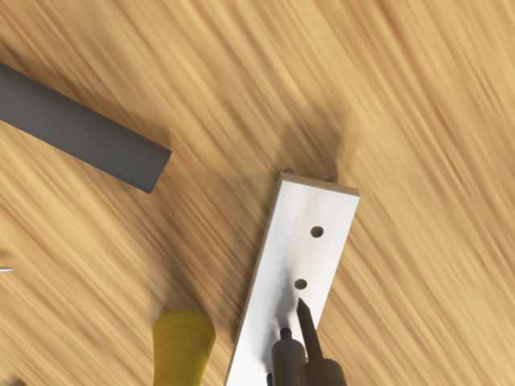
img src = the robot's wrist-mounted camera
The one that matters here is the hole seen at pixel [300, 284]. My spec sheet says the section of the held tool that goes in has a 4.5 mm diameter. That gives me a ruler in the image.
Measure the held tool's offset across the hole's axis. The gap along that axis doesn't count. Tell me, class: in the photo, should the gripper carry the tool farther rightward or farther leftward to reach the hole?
It should carry it farther rightward.

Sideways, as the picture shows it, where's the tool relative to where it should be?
Too far left

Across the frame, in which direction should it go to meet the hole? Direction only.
right

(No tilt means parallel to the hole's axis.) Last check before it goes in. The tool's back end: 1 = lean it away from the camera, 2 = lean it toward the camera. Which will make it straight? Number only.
2

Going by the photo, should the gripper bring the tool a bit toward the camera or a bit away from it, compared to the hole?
A bit away from the camera, 9.4 mm.

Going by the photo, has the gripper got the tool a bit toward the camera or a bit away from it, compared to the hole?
A bit toward the camera, 9.4 mm.

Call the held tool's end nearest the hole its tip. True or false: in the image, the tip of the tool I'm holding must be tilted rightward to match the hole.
True

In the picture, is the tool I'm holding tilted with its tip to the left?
Yes
